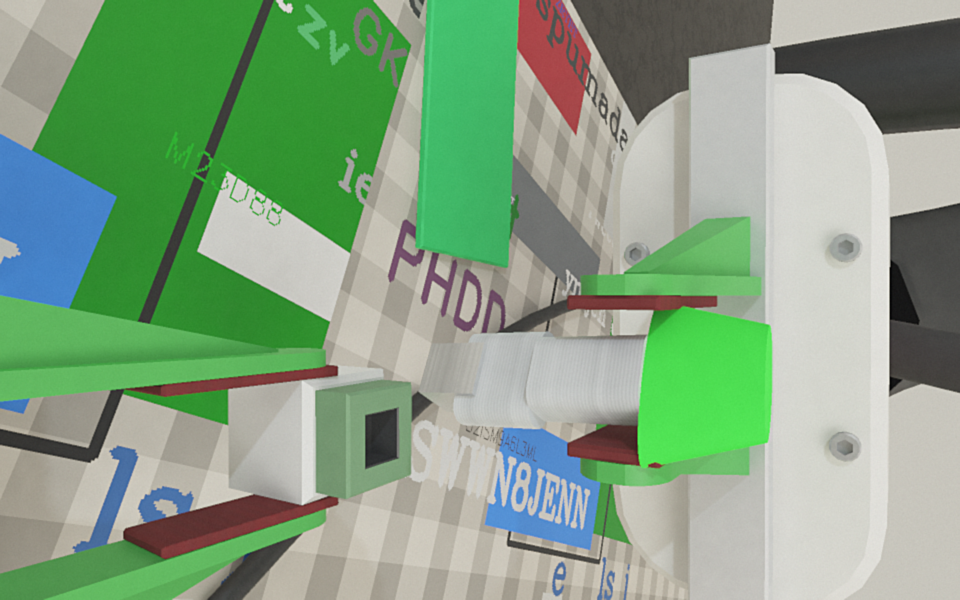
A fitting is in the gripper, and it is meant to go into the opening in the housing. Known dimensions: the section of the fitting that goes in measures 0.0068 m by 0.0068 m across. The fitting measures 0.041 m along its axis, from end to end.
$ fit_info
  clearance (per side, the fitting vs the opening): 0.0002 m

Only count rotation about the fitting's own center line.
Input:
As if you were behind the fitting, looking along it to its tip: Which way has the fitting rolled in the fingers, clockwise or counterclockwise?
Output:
Clockwise

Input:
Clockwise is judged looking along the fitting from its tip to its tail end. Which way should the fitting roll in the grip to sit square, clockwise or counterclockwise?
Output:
Clockwise

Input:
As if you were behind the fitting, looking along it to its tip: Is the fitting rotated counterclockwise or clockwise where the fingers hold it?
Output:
Clockwise
